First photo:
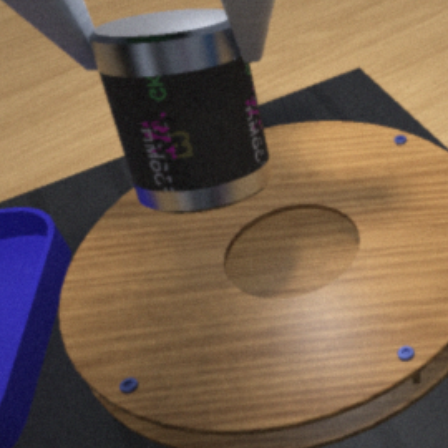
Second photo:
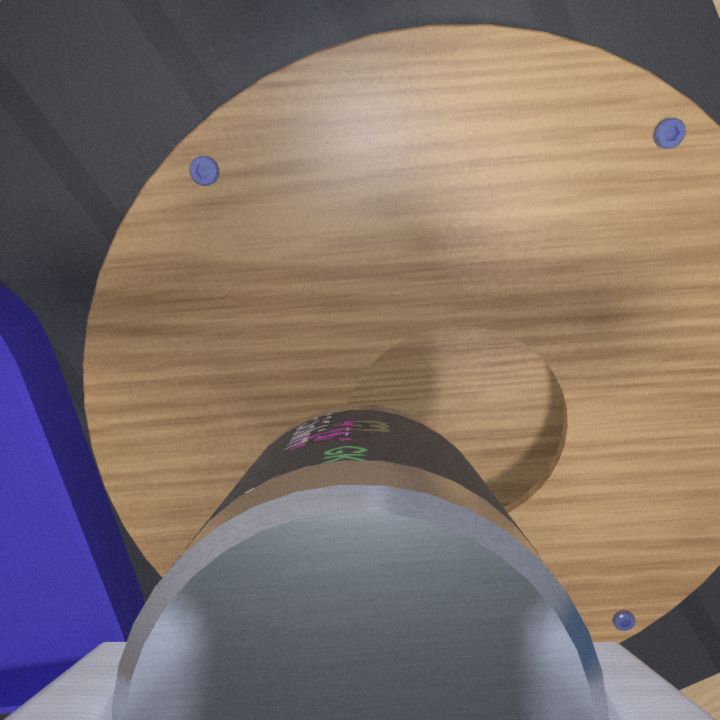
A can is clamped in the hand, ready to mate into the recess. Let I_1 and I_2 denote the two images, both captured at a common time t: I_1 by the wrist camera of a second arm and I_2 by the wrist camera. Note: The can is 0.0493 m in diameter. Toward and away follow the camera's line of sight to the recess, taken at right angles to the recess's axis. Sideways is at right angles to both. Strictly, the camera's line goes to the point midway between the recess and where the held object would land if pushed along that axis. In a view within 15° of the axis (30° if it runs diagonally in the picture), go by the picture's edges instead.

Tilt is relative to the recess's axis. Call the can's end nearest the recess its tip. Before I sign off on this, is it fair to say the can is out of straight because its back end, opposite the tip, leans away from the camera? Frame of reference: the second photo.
No
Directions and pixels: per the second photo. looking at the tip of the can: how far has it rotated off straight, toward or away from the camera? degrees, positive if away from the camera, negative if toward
+17°
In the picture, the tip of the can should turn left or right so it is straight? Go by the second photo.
right
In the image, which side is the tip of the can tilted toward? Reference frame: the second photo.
Left
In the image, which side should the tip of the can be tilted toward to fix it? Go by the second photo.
Right
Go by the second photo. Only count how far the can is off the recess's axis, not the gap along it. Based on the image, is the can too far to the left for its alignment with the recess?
Yes
